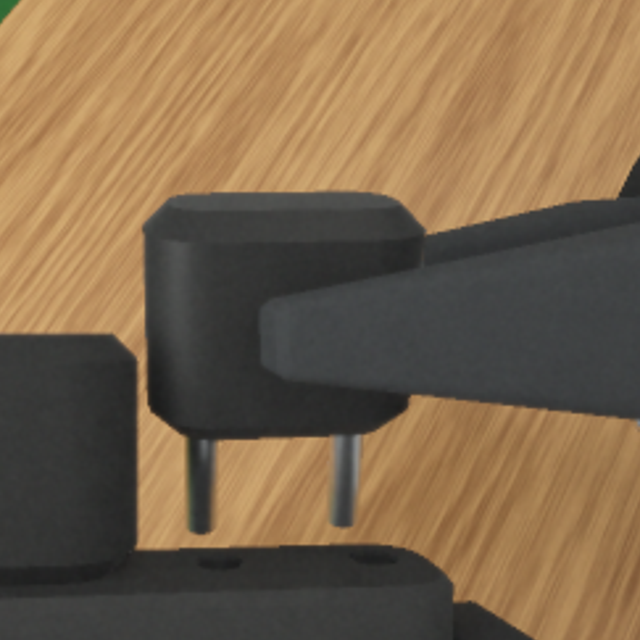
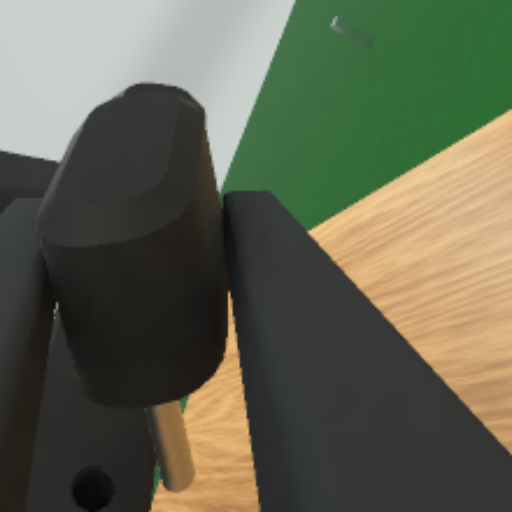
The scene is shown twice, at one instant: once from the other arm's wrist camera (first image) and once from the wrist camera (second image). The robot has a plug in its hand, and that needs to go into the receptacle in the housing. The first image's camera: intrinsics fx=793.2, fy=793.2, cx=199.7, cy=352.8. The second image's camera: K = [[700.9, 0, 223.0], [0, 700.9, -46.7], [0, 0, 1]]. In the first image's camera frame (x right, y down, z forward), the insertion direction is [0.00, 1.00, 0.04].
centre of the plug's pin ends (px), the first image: (271, 525)
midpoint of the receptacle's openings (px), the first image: (297, 559)
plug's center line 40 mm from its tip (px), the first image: (281, 228)
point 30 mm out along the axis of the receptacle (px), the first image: (298, 311)
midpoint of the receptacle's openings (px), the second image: (107, 419)
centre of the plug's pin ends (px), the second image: (185, 413)
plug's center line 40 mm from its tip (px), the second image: (128, 163)
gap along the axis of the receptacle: 0.15 cm
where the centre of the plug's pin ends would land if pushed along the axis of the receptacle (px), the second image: (183, 421)
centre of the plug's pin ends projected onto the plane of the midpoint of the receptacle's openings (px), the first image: (271, 536)
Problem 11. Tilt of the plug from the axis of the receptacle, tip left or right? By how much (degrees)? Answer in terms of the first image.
left, 2°
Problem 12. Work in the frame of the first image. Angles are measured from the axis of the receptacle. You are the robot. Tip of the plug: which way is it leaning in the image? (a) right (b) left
b
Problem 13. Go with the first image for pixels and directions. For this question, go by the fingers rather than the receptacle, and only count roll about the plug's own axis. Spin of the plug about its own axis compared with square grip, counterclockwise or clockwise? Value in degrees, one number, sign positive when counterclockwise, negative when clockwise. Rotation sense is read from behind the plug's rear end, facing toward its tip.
-8
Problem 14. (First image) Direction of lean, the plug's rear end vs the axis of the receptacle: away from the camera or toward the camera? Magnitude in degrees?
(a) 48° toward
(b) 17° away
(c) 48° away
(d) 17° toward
d
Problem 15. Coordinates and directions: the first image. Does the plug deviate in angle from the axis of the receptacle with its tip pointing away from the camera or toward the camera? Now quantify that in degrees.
away, 17°
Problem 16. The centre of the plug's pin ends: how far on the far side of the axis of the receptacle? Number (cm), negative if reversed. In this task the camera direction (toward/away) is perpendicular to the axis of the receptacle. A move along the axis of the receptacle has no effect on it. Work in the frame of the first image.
+1.03
